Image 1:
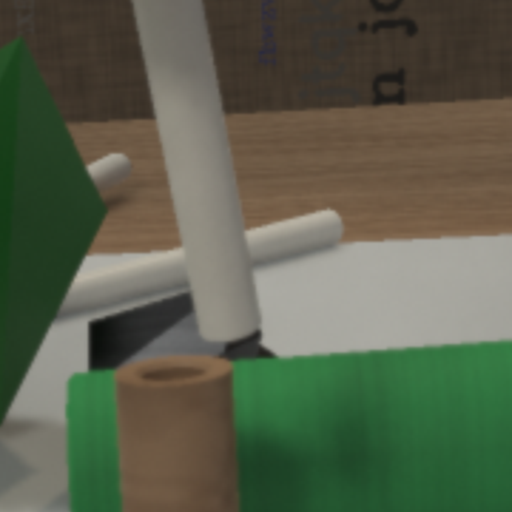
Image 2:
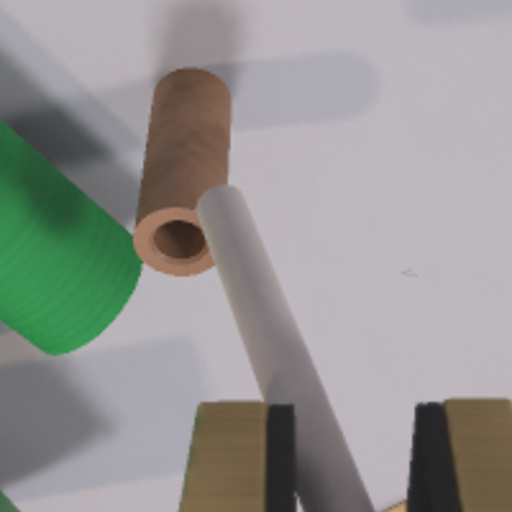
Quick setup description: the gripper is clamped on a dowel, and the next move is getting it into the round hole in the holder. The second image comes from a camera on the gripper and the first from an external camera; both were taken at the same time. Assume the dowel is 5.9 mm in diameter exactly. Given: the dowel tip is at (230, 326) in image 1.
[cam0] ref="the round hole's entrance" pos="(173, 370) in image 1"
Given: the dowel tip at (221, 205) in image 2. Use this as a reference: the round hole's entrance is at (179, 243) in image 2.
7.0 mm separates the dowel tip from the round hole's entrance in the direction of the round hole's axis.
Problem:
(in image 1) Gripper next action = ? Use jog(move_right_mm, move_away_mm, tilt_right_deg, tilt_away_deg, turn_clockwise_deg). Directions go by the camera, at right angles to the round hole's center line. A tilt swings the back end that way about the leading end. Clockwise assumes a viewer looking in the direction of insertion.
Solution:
jog(-5.8, 12.2, 8, 13, 0)
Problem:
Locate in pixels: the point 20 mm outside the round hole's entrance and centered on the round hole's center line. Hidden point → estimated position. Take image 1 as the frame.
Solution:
(162, 171)
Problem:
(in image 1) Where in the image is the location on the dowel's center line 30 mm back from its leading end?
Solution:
(172, 29)
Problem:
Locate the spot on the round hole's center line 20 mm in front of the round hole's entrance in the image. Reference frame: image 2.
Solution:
(168, 358)
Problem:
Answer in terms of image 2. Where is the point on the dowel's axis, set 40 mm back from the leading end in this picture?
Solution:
(322, 468)
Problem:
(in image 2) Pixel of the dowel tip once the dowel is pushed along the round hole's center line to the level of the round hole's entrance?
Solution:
(223, 168)
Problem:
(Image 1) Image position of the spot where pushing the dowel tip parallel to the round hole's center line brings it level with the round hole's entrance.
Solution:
(234, 398)
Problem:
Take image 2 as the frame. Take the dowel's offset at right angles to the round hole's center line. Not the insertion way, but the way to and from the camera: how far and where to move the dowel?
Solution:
12.6 mm farther from the camera
